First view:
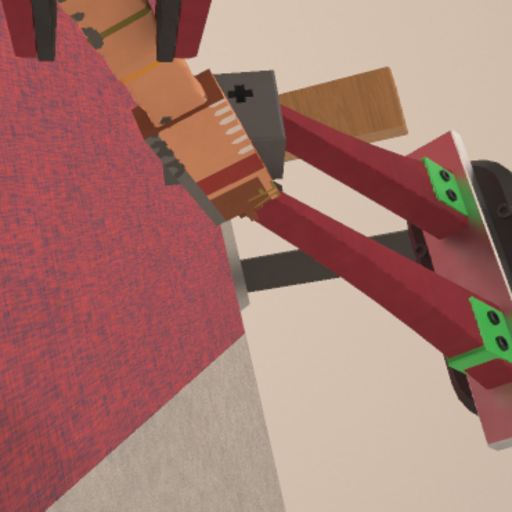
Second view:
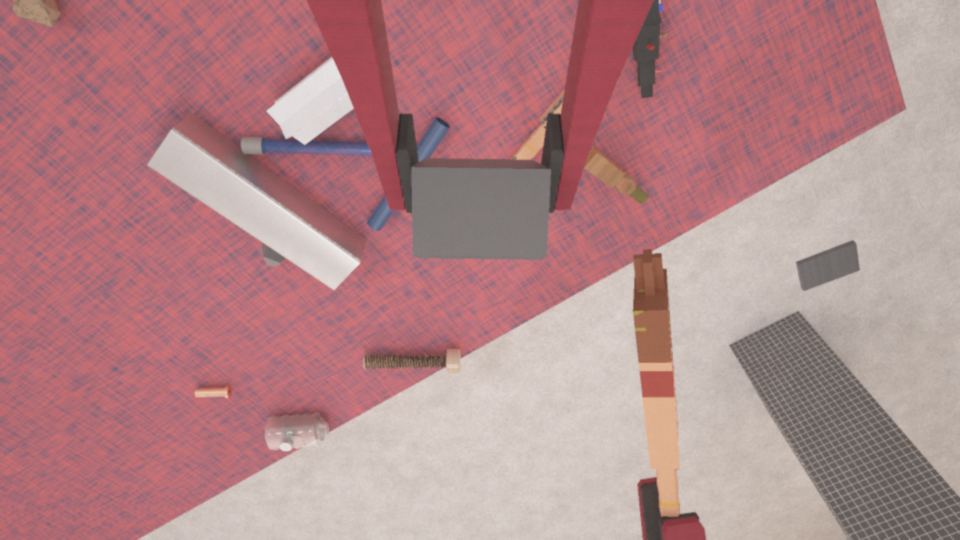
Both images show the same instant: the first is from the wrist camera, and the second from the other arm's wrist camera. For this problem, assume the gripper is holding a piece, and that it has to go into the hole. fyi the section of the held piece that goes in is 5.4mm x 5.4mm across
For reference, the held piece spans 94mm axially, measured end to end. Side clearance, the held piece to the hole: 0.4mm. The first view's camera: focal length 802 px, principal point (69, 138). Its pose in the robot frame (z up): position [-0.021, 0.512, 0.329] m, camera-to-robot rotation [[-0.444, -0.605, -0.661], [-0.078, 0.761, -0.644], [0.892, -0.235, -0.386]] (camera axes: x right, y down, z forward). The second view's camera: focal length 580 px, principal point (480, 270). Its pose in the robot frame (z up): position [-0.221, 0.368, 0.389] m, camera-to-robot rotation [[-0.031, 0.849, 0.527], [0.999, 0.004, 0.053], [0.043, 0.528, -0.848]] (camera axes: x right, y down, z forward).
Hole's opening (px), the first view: (240, 93)
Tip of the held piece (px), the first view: (250, 210)
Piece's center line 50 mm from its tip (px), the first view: (181, 111)
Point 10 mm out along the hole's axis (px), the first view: (240, 65)
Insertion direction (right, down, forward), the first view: [0.15, 0.65, 0.75]
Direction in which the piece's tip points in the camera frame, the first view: [0.42, 0.41, 0.81]
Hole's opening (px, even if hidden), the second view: (460, 249)
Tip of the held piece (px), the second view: (647, 255)
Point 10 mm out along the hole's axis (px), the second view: (460, 299)
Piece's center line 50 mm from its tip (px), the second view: (663, 435)
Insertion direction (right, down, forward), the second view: [0.02, -0.97, -0.24]
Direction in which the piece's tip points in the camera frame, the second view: [-0.22, -0.84, -0.49]
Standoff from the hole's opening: 0.0011 m
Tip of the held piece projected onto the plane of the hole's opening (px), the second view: (647, 250)
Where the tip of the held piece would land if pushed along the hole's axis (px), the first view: (250, 213)
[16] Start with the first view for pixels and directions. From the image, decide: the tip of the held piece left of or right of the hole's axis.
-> Right
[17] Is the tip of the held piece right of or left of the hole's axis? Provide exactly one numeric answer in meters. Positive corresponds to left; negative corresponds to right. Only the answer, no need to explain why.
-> -0.0031
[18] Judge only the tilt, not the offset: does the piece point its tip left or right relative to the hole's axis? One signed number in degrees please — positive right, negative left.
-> 14
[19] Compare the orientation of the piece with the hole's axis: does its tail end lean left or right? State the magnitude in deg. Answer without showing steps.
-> Left, 14°
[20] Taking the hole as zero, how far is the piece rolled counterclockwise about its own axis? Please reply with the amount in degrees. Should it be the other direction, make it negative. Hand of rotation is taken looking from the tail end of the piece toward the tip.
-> 17
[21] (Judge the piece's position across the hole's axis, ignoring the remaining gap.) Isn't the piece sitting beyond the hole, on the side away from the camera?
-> No
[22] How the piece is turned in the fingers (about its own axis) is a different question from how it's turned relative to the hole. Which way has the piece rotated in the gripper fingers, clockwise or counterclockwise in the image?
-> Counterclockwise
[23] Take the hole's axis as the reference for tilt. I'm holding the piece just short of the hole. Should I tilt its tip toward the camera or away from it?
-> Toward the camera.
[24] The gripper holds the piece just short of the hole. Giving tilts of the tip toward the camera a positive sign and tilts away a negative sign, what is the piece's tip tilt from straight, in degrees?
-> -16°
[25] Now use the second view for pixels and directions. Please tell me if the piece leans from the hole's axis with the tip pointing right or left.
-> Left
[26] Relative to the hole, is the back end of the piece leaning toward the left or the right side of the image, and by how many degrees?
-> Toward the right side, 11 degrees
